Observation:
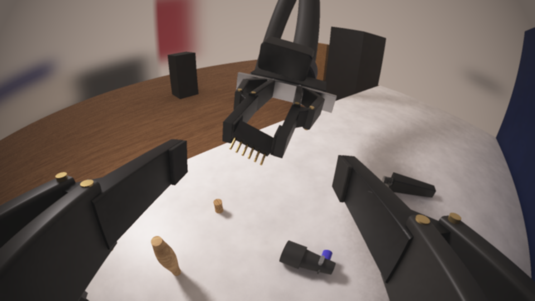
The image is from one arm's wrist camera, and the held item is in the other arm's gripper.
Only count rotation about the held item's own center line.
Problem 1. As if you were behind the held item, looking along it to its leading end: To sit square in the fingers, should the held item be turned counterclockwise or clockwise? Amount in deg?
clockwise, 20°
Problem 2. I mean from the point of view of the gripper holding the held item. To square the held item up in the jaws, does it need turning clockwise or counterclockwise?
clockwise
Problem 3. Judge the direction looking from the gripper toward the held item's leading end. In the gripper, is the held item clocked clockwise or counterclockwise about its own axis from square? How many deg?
counterclockwise, 20°
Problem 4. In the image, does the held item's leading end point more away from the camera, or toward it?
toward
